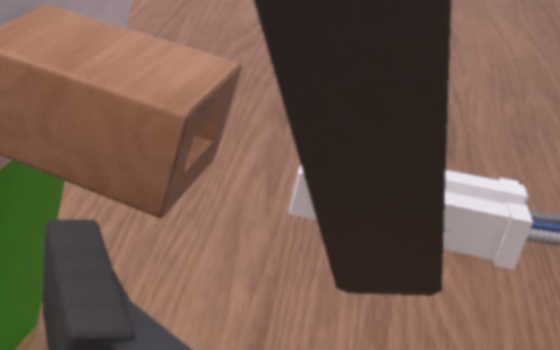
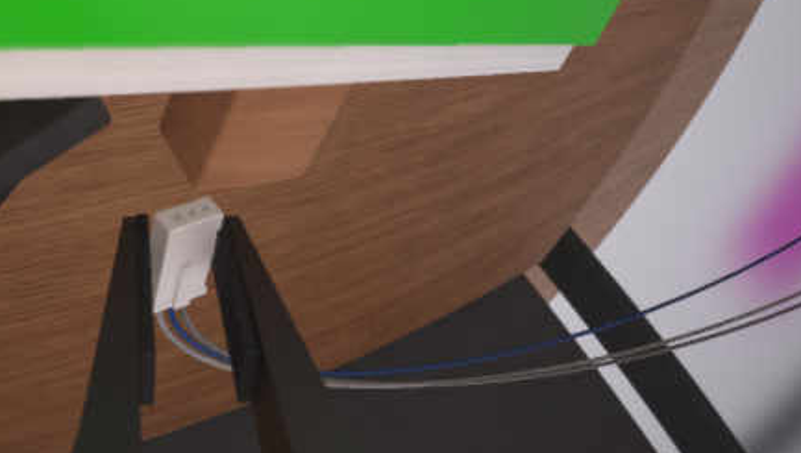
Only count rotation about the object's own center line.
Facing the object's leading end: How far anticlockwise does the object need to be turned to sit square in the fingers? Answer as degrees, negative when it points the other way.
-28

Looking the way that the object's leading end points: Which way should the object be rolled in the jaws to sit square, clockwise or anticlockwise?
anticlockwise

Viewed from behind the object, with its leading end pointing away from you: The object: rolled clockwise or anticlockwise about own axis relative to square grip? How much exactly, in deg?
clockwise, 28°
